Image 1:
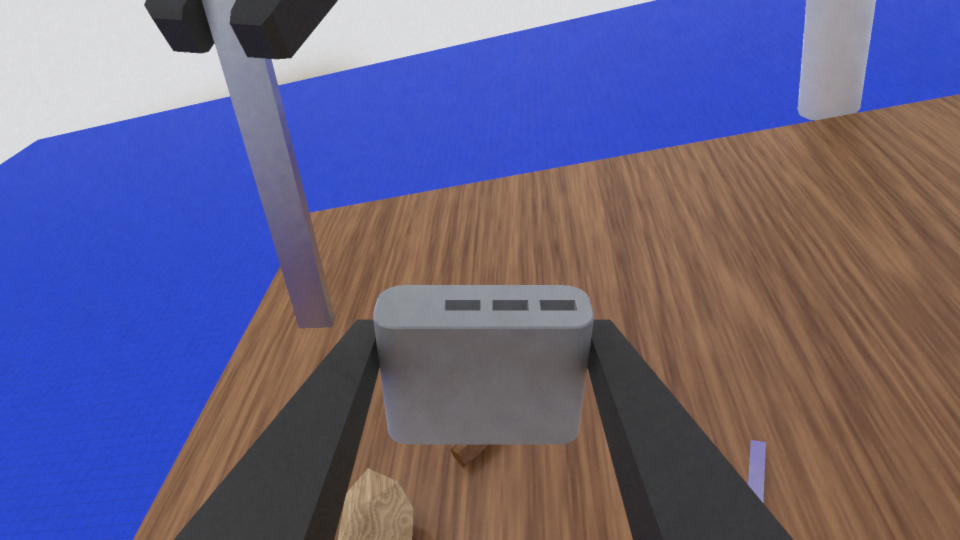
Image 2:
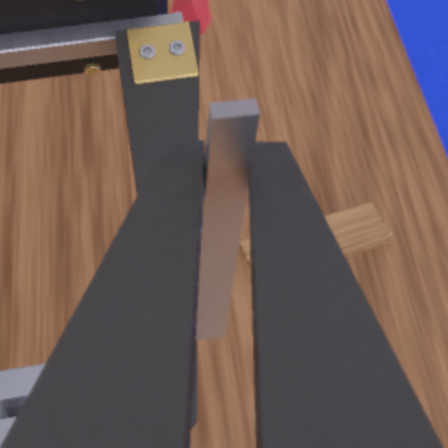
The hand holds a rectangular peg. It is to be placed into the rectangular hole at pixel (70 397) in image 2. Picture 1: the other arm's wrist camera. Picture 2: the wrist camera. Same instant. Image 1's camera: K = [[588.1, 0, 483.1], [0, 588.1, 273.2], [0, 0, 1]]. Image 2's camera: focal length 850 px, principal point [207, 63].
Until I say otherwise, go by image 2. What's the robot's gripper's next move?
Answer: Swing the rectangular peg's tail end 3 degrees to the left, pivoting on its tip. Shift the rectangular peg 31.1 mm to the left and 7.9 mm toward the viewer. Then guide it straight in.
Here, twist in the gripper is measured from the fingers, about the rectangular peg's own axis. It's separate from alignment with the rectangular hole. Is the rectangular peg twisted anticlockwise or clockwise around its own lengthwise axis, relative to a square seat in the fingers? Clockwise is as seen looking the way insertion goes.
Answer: Anticlockwise
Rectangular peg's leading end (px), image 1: [317, 323]
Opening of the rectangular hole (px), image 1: [462, 305]
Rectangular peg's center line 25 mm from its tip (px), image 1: [290, 222]
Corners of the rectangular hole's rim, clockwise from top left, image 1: [445, 299], [480, 299], [480, 310], [444, 310]
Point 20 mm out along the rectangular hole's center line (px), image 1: [460, 227]
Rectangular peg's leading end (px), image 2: [207, 332]
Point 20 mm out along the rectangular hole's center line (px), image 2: [59, 365]
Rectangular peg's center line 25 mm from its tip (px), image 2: [213, 280]
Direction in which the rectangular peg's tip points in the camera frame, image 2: [-0.05, 0.65, 0.76]
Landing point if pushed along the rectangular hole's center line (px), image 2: [207, 334]
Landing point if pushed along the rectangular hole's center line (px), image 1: [318, 328]
